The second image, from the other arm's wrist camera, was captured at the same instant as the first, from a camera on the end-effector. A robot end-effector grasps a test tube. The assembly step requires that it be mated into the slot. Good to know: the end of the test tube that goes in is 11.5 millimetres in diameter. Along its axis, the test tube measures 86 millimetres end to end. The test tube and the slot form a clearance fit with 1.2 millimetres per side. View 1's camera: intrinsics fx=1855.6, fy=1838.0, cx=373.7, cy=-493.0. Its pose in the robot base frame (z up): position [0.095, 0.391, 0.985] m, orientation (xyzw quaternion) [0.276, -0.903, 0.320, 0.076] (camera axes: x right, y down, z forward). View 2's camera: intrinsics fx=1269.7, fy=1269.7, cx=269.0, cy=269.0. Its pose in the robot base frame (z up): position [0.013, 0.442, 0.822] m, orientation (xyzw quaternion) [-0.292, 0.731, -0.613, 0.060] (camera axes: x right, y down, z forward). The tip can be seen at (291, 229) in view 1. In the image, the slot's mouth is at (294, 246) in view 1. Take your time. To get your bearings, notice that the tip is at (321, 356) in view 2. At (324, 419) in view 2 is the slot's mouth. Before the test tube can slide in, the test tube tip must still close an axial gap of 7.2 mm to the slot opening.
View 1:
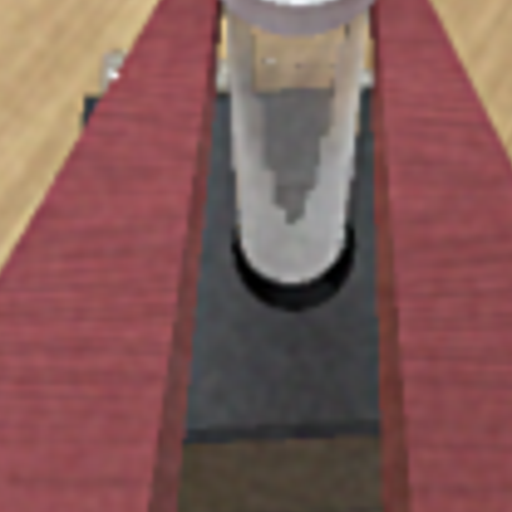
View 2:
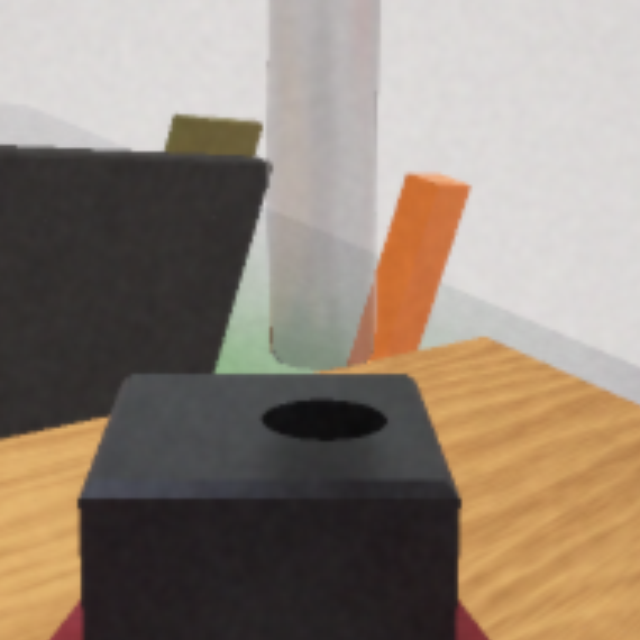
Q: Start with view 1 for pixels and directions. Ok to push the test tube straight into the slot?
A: Yes. It's lined up and straight, so push it straight in.
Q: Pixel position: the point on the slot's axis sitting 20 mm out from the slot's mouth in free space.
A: (296, 196)
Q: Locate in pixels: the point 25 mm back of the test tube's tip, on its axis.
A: (293, 162)
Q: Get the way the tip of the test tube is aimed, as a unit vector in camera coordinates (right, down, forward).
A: [-0.04, 0.58, 0.81]
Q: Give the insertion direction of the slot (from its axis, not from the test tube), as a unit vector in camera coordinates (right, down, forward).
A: [-0.05, 0.58, 0.81]
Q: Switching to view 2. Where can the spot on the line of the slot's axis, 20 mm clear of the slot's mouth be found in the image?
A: (325, 241)
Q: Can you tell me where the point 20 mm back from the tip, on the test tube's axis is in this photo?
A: (322, 174)
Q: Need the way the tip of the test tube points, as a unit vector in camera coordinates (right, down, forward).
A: [0.00, 0.98, 0.21]
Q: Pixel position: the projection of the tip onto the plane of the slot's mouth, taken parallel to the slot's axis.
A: (321, 419)
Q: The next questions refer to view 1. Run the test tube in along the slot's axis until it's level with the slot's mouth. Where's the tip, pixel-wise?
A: (291, 246)
